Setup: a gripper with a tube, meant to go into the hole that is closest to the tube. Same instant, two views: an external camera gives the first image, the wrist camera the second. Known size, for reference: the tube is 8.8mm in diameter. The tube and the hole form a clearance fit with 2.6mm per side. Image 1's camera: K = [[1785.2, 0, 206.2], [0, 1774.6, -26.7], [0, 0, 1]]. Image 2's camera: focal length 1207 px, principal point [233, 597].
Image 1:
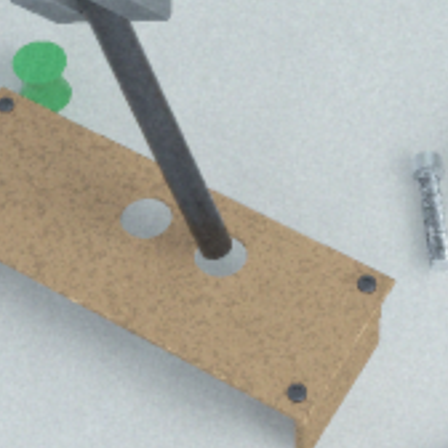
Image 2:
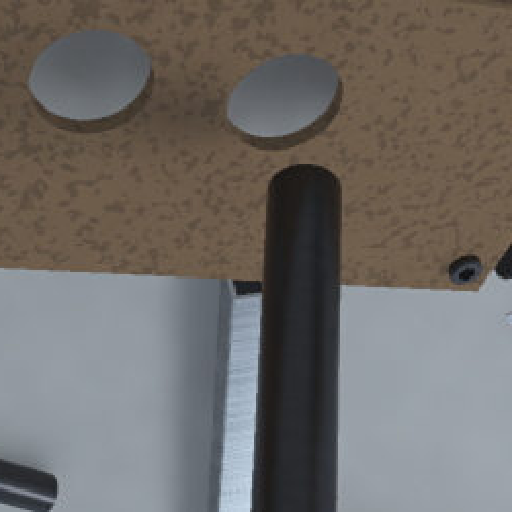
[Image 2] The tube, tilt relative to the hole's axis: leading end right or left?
Right
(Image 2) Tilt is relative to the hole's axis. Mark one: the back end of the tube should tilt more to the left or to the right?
right
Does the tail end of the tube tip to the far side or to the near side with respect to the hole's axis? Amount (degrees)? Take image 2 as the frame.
Near side, 5°
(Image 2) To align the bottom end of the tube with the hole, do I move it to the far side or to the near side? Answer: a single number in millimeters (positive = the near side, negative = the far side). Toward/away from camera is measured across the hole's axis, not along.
4
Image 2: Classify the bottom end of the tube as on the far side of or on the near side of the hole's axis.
Far side
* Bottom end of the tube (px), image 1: [216, 246]
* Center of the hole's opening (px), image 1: [220, 253]
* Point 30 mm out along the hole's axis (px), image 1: [216, 189]
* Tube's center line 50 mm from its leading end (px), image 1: [157, 122]
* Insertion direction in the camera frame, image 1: [0.04, 0.66, 0.75]
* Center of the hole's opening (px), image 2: [285, 104]
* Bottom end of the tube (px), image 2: [304, 192]
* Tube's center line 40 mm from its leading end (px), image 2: [294, 480]
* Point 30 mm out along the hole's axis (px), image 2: [347, 302]
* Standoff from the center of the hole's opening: 10 mm
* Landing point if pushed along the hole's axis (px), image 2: [285, 130]
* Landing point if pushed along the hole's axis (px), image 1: [217, 266]
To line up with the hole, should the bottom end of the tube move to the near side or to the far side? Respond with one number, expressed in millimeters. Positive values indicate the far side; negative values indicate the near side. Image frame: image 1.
4
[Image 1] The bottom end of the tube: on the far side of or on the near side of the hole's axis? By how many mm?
Near side, 4 mm
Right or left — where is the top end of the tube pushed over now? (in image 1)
It is pushed over to the left.
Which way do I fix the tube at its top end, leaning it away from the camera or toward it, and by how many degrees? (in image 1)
Toward the camera, 6°
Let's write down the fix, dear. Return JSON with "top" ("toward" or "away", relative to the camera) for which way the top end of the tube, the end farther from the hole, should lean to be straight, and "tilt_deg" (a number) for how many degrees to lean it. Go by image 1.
{"top": "toward", "tilt_deg": 6}
